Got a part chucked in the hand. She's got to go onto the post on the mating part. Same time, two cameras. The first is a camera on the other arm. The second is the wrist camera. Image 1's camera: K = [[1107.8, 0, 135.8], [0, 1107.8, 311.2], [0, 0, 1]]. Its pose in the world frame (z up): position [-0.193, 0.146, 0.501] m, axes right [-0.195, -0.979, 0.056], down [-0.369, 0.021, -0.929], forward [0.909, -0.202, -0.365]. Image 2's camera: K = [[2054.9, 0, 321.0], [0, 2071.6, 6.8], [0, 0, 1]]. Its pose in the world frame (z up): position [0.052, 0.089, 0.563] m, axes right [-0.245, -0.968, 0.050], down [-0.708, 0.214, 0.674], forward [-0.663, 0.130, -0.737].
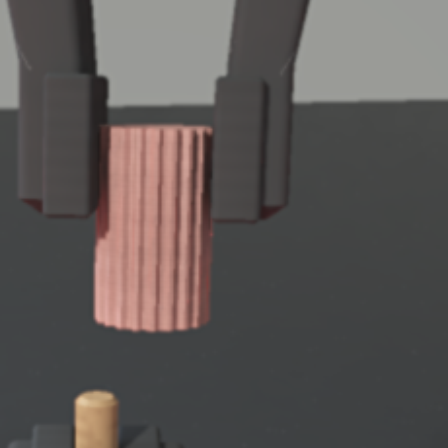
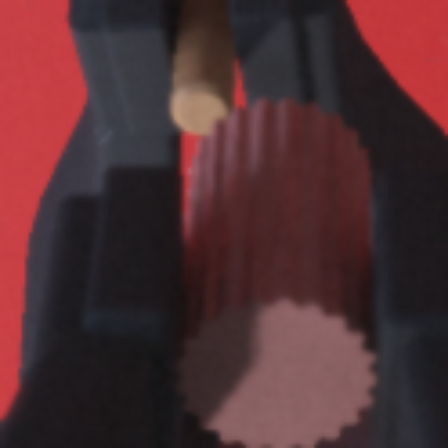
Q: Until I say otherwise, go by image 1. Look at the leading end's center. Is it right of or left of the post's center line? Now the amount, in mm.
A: Right, 6.8 mm
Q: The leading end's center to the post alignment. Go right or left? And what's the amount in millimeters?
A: Left, 6.8 mm
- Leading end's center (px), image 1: (152, 318)
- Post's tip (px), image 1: (97, 396)
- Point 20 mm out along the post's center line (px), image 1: (99, 240)
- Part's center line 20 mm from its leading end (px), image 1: (155, 159)
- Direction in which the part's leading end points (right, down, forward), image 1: [-0.02, 0.98, 0.20]
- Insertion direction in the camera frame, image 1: [-0.02, 0.98, 0.20]
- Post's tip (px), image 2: (202, 113)
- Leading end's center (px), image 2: (280, 171)
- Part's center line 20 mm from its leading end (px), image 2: (276, 339)
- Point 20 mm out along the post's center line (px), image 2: (191, 265)
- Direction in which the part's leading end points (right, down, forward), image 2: [-0.01, -0.54, 0.84]
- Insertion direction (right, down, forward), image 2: [-0.01, -0.54, 0.84]
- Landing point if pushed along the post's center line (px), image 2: (281, 99)
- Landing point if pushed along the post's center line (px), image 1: (150, 395)
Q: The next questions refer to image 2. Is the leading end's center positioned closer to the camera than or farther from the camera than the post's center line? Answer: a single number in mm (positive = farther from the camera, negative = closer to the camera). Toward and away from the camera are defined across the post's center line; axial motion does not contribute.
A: -1.8
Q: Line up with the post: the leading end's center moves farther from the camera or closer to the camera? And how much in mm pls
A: Farther, 1.8 mm
